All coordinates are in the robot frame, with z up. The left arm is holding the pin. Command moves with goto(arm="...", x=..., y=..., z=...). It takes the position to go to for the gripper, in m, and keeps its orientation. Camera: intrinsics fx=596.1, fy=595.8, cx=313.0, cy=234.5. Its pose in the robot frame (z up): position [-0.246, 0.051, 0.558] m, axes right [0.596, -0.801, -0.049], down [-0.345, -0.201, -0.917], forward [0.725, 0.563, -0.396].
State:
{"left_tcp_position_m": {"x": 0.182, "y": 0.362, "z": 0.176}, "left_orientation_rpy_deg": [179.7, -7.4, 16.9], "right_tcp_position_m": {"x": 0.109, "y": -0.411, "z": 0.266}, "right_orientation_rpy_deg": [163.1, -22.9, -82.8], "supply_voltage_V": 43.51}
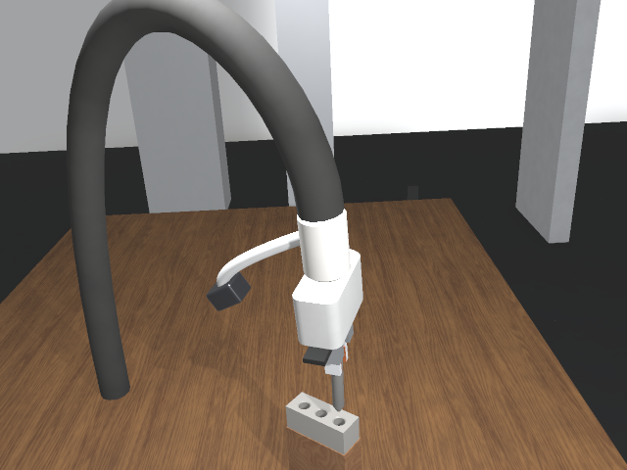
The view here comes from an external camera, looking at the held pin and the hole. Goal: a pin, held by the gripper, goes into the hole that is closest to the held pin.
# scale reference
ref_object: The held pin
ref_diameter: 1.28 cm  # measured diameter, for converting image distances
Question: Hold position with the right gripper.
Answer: goto(arm="right", x=0.109, y=-0.411, z=0.266)

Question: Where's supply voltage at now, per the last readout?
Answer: 43.51 V
